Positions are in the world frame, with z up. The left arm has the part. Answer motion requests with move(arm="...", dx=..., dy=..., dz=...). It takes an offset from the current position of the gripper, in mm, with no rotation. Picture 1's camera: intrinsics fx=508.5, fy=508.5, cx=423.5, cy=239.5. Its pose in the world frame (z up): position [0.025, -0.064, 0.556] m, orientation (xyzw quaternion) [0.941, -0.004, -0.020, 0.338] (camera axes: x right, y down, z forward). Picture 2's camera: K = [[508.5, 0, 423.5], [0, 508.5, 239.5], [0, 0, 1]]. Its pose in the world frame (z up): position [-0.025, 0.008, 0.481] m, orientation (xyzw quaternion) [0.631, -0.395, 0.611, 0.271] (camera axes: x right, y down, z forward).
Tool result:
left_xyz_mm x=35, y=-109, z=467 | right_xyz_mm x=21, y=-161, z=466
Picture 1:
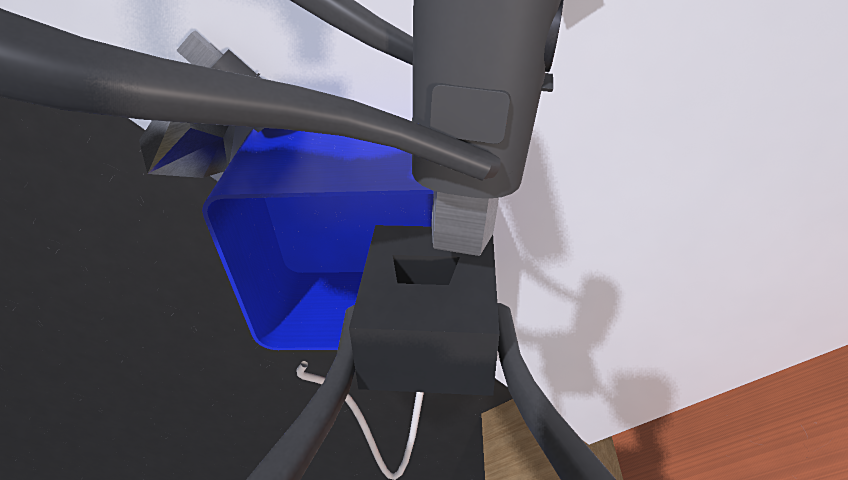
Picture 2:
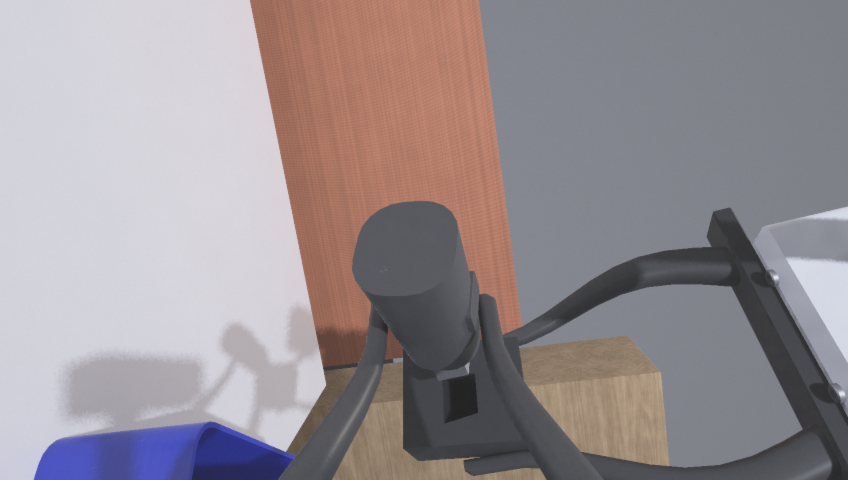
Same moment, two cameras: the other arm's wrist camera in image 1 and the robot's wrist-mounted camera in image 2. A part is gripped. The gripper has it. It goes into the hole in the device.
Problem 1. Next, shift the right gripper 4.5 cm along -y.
move(arm="right", dx=0, dy=-45, dz=0)
